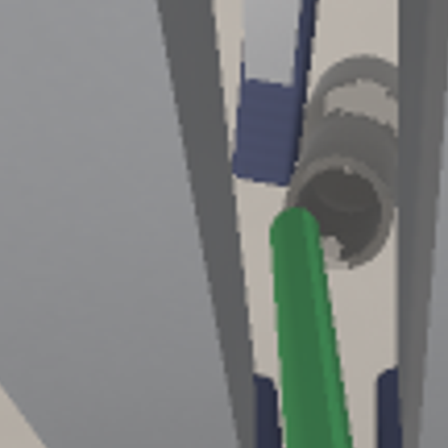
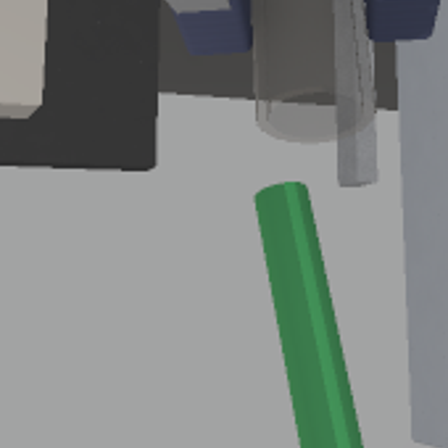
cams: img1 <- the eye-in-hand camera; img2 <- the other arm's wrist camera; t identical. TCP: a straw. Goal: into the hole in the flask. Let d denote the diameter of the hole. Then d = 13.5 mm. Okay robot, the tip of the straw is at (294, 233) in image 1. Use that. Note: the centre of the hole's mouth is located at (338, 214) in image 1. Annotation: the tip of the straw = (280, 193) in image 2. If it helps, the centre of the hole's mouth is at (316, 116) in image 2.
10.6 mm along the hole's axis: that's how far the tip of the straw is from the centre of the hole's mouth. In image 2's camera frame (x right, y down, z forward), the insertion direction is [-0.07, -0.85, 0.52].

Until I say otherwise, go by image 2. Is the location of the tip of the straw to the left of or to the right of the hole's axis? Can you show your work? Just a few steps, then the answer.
Tip at (280, 193), hole at (316, 116)
Gap along the axis ≈ 10.6 mm
Pushed straight in, it lands at (277, 123)
Its miss has a component of 39.3 px to the left
Scale that way ≈ 7.13 px/mm
Offset = 39.3 / 7.13 = 5.5 mm
Answer: left

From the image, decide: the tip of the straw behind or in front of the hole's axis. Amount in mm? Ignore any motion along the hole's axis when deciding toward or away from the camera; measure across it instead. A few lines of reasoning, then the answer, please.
Image 2: tip at (280, 193), hole at (316, 116)
Image 1: tip at (294, 233), hole at (338, 214)
Let g be the gap along the axis, d the offset away from image 2's camera, and s the offset to the right in image 2
s ≈ -5.5 mm
In image 2 it looks 9.9 mm out along the axis: 0.88 g + 0.47 d + 0.01 s = 9.9
In image 1 it looks 4.3 mm out along the axis: 0.24 g + 0.97 d - 0.09 s = 4.3
Solving: g = 10.6 mm, d = 1.3 mm
Answer: 1.3 mm behind

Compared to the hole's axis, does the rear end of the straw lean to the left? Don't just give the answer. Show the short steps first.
Tip at (280, 193)
20 mm back along its center line: (310, 341)
If it were straight, that would be at (288, 342)
The difference has a component of 22.1 px to the right
At about 8.05 px/mm, that's 22.1 / 8.05 = 2.7 mm
Its rear end leans asin(2.7 / 20) = 8° that way, so its tip points to the left
Answer: no
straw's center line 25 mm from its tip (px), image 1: (302, 295)
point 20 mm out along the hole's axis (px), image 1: (328, 248)
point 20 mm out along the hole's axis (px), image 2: (326, 253)
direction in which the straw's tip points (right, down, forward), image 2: [-0.21, -0.86, 0.46]
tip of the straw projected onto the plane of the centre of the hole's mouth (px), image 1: (301, 215)
